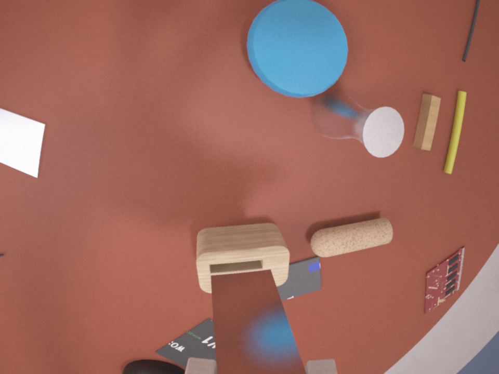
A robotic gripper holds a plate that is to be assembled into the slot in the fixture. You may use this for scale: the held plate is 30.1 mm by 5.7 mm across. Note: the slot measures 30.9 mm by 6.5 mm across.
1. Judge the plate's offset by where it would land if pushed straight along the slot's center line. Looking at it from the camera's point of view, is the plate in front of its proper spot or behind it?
front
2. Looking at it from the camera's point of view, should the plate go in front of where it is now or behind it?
behind
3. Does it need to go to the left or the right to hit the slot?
left
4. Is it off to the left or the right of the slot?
right
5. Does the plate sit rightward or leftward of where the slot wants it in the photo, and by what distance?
Rightward, 1.4 mm
